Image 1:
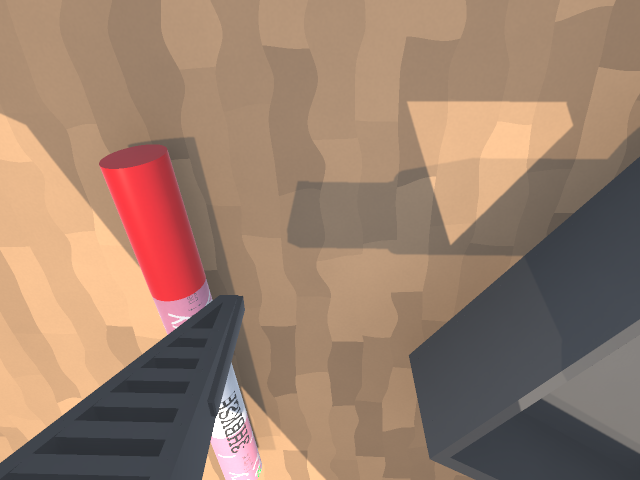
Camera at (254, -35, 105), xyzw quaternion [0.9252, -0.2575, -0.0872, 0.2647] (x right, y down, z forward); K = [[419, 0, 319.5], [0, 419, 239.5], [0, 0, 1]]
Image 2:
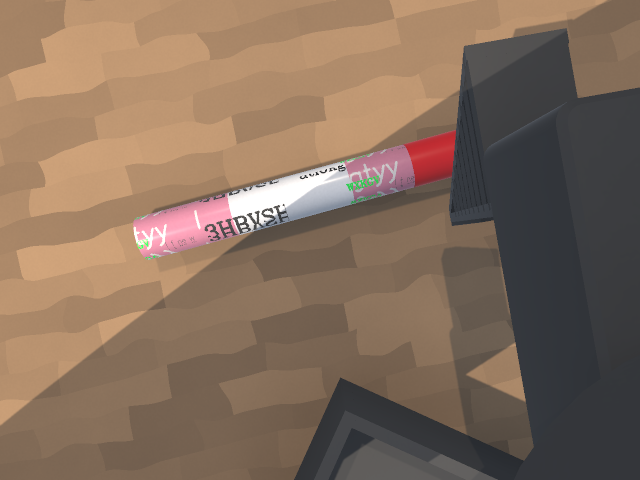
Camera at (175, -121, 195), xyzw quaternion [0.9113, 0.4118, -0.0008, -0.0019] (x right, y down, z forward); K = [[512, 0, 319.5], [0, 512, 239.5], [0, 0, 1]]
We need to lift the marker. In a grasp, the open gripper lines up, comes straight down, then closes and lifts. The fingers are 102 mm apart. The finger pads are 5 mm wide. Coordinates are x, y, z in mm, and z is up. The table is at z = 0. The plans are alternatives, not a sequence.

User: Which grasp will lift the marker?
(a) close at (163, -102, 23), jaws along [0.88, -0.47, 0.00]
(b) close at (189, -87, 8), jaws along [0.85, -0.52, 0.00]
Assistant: (b)

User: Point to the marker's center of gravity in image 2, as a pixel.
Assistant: (329, 187)

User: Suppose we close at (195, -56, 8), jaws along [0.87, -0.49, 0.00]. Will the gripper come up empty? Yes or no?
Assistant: No

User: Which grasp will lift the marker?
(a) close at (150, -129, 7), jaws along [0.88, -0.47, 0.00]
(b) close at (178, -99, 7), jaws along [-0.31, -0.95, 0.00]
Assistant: (a)
